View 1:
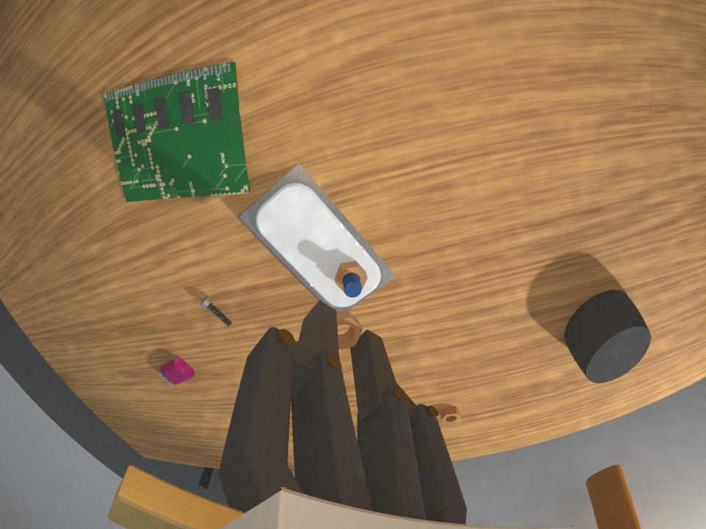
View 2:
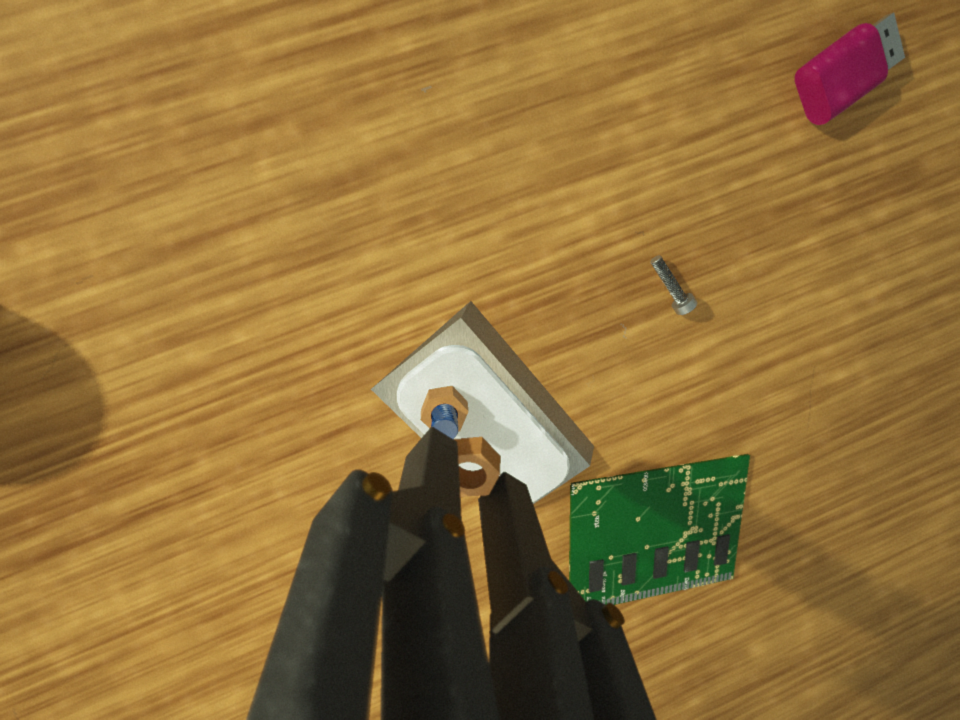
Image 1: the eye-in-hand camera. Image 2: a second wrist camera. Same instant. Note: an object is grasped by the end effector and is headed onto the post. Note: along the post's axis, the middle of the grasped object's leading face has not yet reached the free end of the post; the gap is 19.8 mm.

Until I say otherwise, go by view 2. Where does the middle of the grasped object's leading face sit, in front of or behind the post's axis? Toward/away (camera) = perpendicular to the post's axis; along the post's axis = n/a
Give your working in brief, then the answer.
View 2: leading end at [471, 457], post at [444, 431]
View 1: leading end at [339, 325], post at [352, 290]
Let g be the gap along the axis, d the offset away from view 2's camera, and s the offset to the right in view 2
s ≈ 6.6 mm
In view 2 it looks 6.8 mm out along the axis: 0.52 g + 0.85 d - 0.04 s = 6.8
In view 1 it looks 12.6 mm out along the axis: 0.5 g - 0.86 d - 0.09 s = 12.6
Solving: g = 19.8 mm, d = -3.8 mm
So: in front
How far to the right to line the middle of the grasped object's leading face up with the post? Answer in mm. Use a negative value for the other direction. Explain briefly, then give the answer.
Leading end at [471, 457], post at [444, 431]
Gap along the axis ≈ 19.8 mm
Pushed straight on, it lands at [467, 417]
Its miss has a component of 23.4 px to the right
Scale that way ≈ 3.52 px/mm
Offset = 23.4 / 3.52 = 6.6 mm
So: -6.6
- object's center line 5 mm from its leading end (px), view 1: [342, 331]
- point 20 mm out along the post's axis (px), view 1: [357, 316]
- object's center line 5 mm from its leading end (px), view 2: [469, 470]
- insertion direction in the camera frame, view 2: [-0.08, -0.42, 0.90]
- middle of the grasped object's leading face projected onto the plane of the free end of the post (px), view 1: [337, 299]
